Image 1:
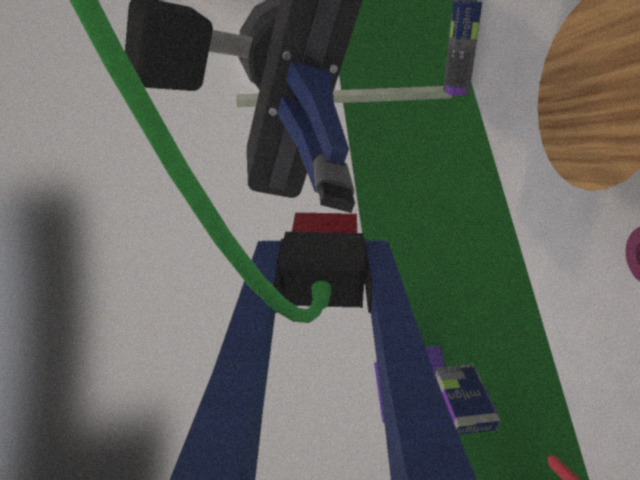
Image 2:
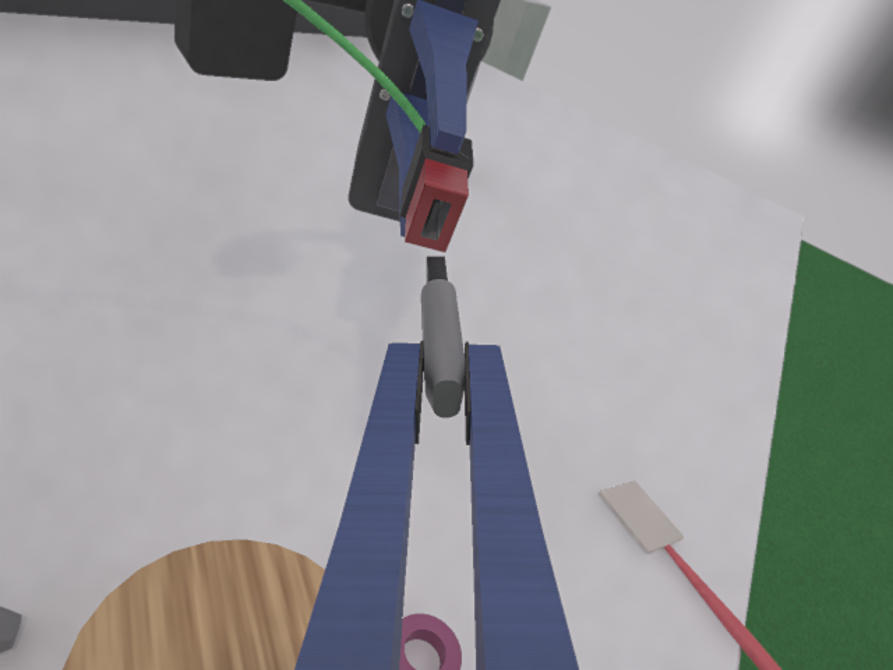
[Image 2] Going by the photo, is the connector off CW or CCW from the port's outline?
It's off 17° CCW.
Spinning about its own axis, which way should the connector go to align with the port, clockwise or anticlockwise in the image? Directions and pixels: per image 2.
It should go clockwise.
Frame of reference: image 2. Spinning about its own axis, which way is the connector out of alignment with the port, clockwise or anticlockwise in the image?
It's out anticlockwise.
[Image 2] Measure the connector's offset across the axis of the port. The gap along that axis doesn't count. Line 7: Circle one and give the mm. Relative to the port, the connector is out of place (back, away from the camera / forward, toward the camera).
Back, away from the camera, 3.8 mm
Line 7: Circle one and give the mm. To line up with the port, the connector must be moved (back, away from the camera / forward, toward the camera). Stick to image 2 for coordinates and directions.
Forward, toward the camera, 3.8 mm
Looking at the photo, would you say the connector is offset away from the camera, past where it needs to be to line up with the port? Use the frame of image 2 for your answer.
Yes
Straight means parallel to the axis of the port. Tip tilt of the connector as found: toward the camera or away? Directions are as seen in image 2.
As found, the tip is tilted 5° away from the camera.
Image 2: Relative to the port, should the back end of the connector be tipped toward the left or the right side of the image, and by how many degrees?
Toward the left side, 3 degrees
